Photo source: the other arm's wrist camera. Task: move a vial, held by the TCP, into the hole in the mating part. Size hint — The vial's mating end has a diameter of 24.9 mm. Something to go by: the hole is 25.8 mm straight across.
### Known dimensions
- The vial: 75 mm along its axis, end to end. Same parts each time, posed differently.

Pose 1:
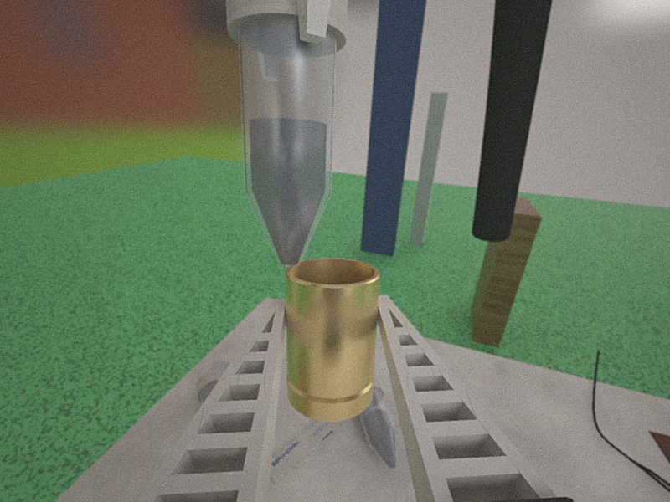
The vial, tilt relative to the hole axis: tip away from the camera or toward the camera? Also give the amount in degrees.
away, 2°

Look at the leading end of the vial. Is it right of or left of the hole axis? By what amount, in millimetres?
left, 13.4 mm

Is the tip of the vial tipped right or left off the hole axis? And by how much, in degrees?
left, 1°

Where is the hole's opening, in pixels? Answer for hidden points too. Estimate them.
(332, 270)

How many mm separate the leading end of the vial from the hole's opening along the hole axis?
0.7 mm

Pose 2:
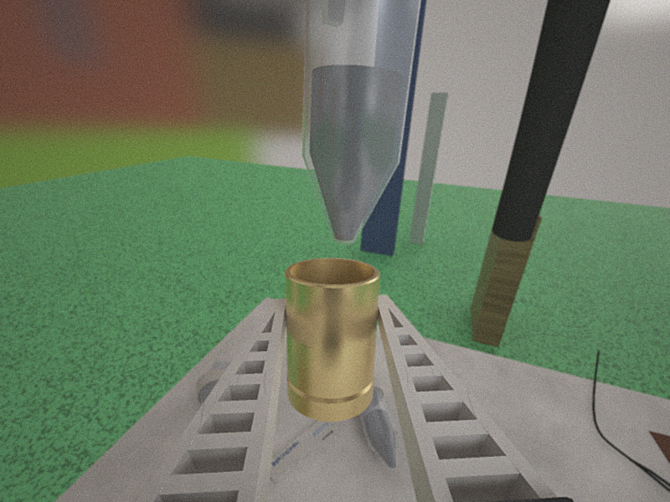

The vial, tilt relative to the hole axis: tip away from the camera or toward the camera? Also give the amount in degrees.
away, 7°

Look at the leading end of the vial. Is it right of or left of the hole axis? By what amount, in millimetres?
right, 3.2 mm

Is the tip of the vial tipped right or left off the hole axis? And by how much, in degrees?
left, 3°

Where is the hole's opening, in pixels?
(332, 270)

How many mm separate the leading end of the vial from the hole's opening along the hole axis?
10.4 mm

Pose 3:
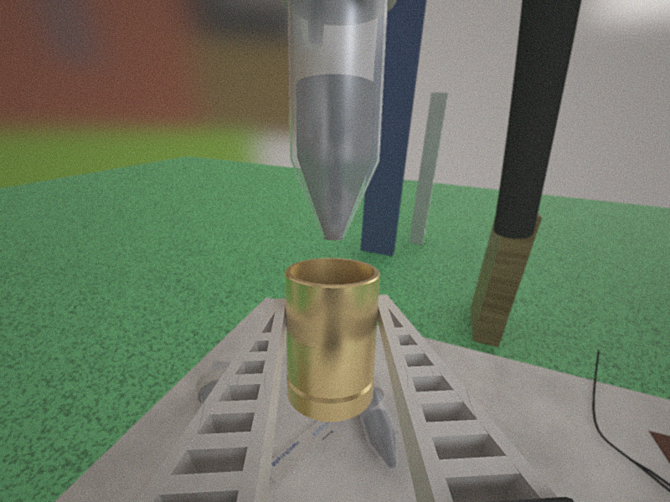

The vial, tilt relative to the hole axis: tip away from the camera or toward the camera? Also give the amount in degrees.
0°

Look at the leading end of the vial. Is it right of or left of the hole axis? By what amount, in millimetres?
0.0 mm

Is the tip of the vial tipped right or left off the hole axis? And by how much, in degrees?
0°

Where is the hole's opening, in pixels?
(332, 270)

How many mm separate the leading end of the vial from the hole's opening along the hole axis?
9.9 mm

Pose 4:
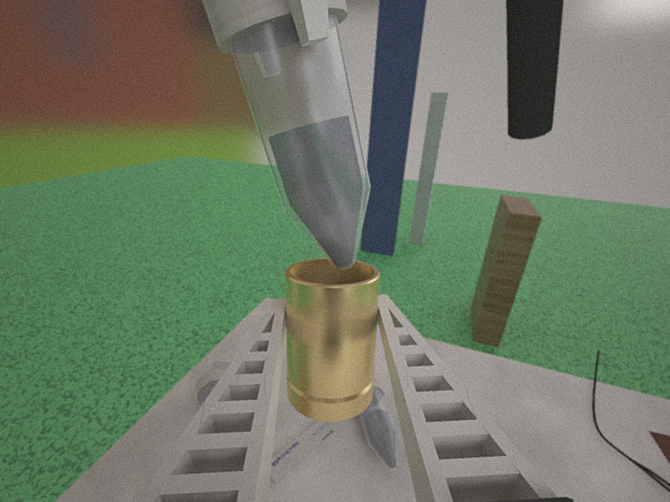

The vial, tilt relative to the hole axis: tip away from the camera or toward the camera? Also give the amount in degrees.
away, 12°

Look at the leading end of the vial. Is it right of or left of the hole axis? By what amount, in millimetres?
right, 3.7 mm

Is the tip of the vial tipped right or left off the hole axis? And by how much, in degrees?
right, 15°

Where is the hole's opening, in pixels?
(332, 270)

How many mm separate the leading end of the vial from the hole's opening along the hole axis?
1.2 mm

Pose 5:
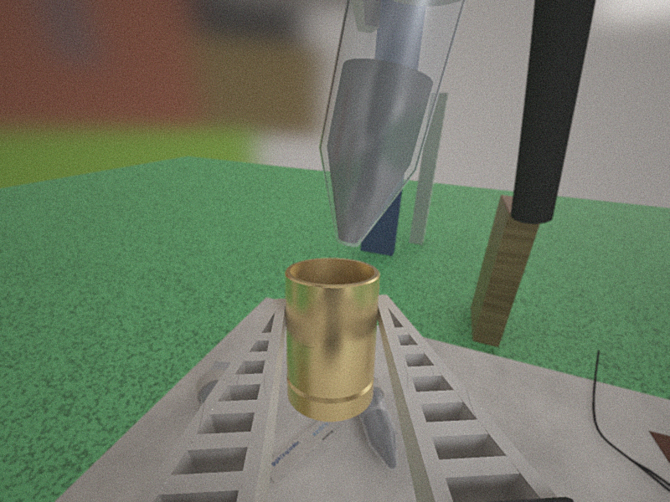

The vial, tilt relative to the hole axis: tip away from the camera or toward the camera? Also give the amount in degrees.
away, 4°

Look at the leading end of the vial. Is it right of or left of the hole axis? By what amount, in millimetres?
right, 4.1 mm

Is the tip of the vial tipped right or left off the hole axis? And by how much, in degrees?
left, 11°

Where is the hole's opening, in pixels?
(332, 270)

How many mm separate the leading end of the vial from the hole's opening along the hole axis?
10.6 mm

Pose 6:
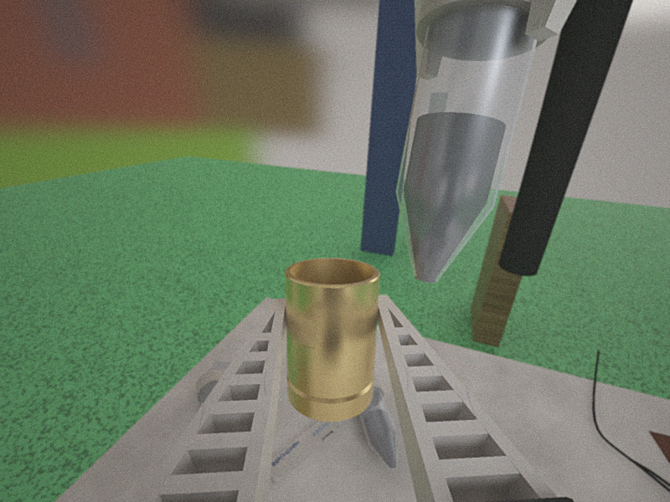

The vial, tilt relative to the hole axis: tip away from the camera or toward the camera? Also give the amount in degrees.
toward, 3°

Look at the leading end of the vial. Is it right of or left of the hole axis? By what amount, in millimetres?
right, 26.9 mm

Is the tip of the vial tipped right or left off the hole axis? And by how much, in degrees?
left, 7°

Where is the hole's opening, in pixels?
(332, 270)

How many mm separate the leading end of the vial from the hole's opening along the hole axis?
0.6 mm
